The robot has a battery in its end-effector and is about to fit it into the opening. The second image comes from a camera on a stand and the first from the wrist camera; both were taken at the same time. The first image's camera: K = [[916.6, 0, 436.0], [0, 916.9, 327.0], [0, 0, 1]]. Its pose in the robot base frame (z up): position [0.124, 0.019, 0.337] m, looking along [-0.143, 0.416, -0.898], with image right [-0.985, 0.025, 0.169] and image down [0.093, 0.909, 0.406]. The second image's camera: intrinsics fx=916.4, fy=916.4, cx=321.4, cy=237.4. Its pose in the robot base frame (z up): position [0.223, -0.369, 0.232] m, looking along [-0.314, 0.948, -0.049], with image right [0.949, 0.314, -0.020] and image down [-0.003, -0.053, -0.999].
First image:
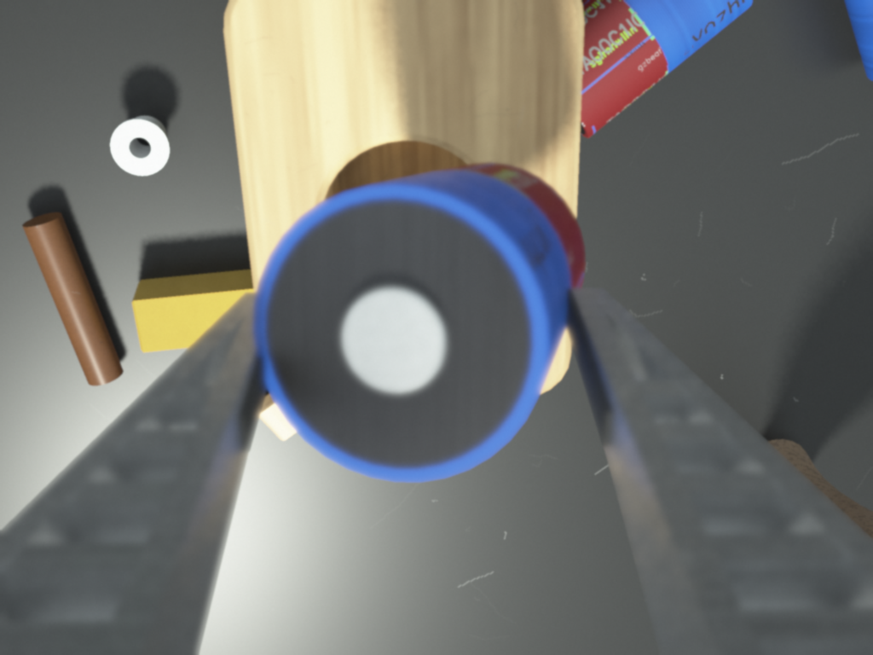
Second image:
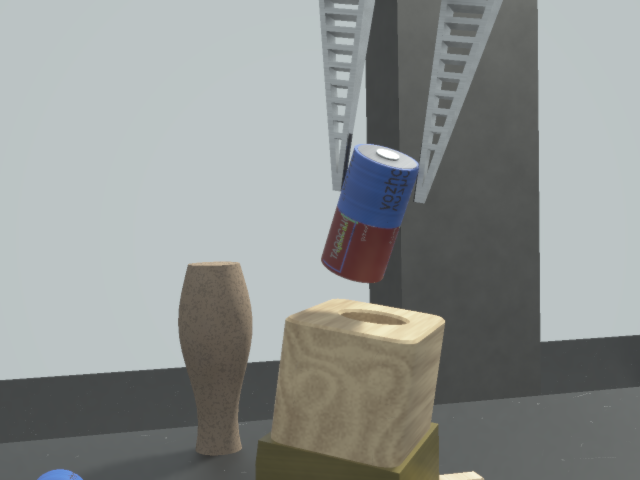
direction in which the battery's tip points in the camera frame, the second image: [-0.27, 0.89, 0.36]
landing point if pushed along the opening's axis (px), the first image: (480, 219)
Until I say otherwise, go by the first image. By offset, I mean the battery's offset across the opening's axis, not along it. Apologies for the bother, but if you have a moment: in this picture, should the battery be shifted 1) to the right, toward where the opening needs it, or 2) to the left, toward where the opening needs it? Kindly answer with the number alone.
2
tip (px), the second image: (352, 267)
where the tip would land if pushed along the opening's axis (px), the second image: (346, 312)
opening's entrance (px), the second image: (373, 316)
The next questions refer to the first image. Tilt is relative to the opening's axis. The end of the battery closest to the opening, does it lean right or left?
It leans right.
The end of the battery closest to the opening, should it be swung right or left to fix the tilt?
It should be swung left.
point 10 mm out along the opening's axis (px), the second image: (376, 297)
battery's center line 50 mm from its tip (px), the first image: (419, 318)
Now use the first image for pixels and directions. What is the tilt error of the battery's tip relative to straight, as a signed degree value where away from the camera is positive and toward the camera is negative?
+13°
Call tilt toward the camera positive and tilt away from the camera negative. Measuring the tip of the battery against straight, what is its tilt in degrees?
-13°
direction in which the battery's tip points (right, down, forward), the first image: [0.22, -0.21, 0.95]
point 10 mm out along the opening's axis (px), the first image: (406, 246)
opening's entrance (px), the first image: (407, 228)
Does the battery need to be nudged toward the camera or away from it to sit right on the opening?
Away from it
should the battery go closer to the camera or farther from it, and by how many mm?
farther from the camera, 0.8 mm
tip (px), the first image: (488, 260)
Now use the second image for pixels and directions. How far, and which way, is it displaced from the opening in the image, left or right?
14.1 mm left
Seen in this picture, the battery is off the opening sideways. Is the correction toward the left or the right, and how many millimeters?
Toward the right, 14.1 mm
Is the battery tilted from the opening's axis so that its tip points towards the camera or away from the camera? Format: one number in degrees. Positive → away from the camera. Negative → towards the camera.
+16
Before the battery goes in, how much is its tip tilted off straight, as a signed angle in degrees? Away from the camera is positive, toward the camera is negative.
+16°
